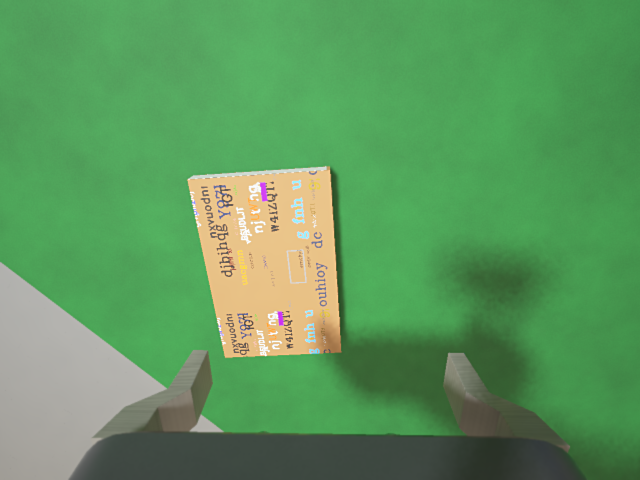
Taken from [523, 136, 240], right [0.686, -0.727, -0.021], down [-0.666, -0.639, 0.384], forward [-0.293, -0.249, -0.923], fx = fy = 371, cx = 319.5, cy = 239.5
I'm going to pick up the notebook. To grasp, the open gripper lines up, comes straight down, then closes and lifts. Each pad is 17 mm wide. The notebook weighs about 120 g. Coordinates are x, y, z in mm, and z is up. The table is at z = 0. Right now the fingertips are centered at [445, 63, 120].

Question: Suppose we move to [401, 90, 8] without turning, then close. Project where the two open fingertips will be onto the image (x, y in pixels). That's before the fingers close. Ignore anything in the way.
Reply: [188, 269] and [324, 270]

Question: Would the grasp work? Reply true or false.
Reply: false

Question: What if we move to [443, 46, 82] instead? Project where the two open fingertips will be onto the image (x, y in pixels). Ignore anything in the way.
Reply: [254, 335] and [440, 337]

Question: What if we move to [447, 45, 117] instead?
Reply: [248, 383] and [474, 386]
